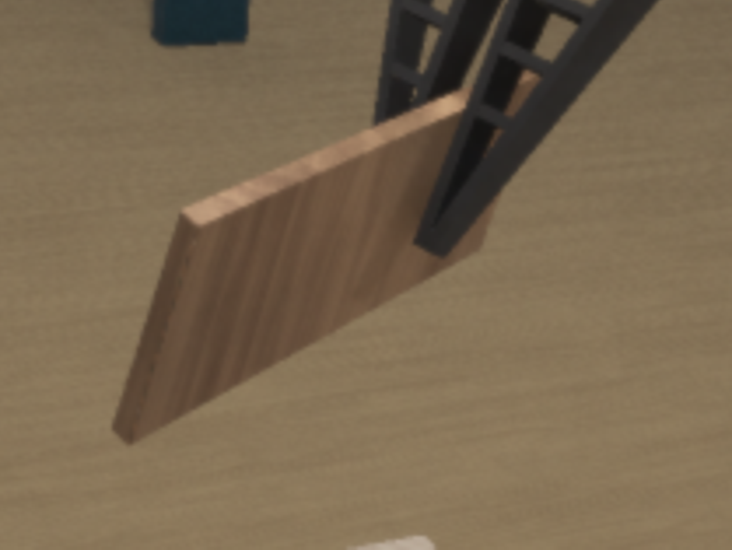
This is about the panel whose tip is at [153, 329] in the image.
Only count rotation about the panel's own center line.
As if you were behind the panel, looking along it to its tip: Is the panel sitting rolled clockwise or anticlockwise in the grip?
Anticlockwise
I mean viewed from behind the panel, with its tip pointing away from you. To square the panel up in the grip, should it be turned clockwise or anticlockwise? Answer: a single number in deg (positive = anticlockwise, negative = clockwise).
-7.4
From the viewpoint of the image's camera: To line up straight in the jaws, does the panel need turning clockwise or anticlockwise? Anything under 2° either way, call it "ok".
Anticlockwise
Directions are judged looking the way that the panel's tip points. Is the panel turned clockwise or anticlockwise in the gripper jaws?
Anticlockwise
